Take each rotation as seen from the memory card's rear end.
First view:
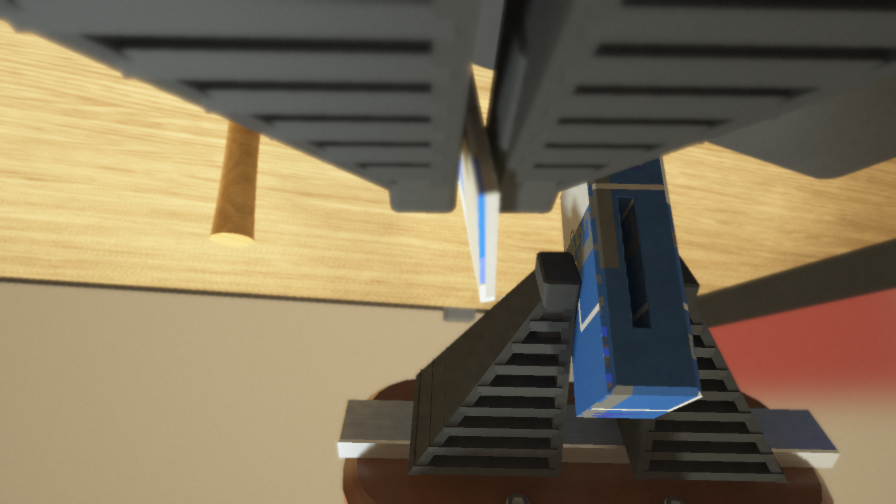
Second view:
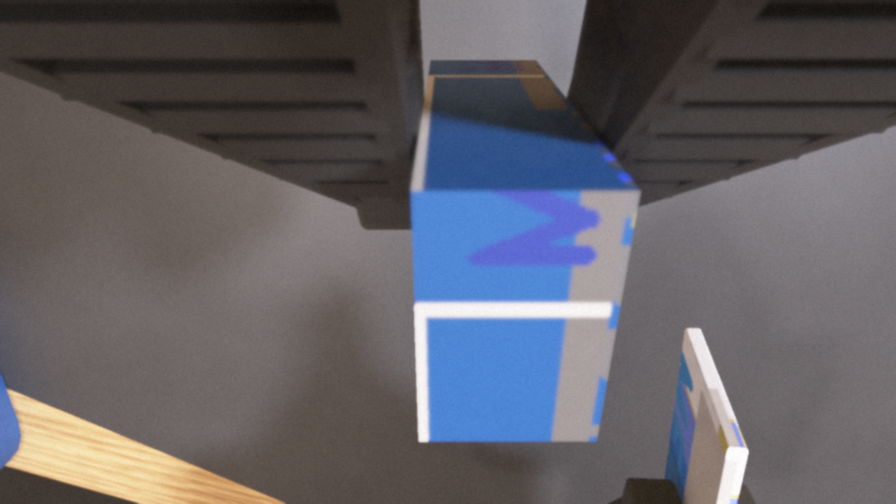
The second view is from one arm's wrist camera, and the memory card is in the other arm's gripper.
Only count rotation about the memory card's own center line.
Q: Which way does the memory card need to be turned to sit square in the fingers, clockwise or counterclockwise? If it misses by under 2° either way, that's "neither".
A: clockwise
